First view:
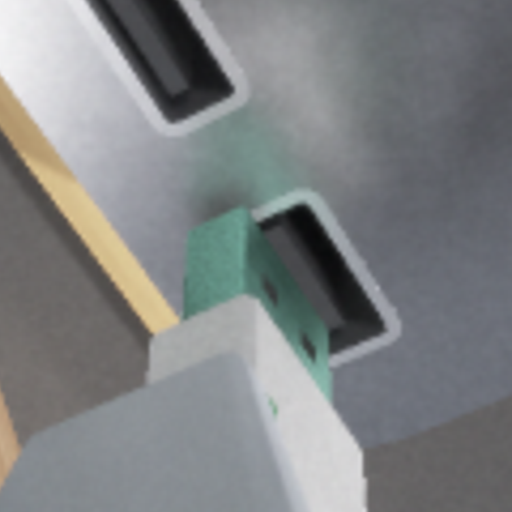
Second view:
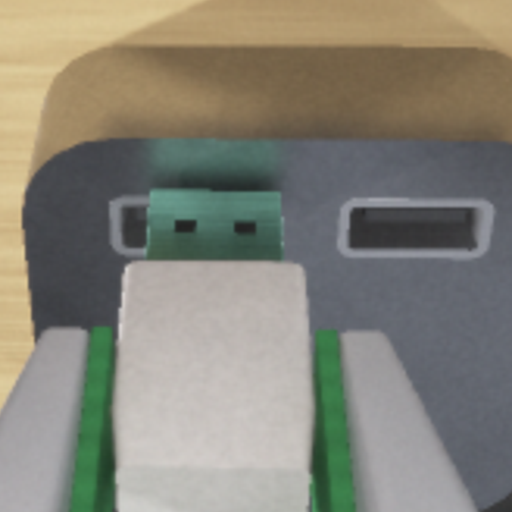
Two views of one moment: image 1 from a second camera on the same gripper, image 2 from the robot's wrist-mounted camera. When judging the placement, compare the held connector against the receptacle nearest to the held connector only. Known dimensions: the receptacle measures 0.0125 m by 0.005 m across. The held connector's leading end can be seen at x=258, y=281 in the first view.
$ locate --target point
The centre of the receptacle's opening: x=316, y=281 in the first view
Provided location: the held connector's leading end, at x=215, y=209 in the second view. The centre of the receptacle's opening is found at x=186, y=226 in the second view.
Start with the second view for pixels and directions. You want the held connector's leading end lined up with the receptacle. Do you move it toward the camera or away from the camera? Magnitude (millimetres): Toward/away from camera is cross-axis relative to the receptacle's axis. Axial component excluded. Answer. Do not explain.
3 mm away
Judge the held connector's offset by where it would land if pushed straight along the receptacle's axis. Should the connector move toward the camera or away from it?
away
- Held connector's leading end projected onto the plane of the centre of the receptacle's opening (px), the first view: x=258, y=270
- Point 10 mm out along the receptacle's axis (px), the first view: x=320, y=372
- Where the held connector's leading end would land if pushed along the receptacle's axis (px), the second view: x=215, y=201
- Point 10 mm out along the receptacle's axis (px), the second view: x=183, y=294
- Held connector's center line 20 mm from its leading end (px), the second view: x=213, y=356
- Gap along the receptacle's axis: 1 mm
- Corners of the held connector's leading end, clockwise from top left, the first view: x=185, y=230, x=244, y=202, x=329, y=329, x=271, y=354
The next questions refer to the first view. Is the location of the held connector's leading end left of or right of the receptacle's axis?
Left
